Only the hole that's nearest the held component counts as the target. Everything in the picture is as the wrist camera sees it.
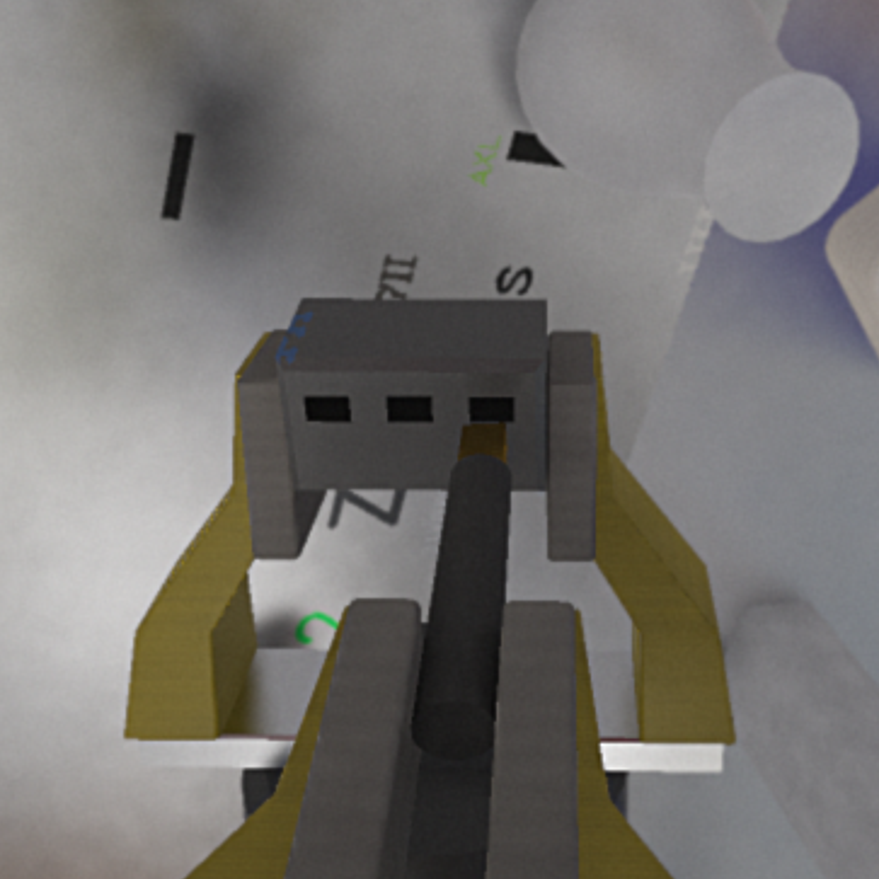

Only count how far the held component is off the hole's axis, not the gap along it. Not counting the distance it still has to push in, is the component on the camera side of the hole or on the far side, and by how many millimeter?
On the far side, 1.6 mm.
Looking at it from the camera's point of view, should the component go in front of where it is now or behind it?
front
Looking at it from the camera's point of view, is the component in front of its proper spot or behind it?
behind
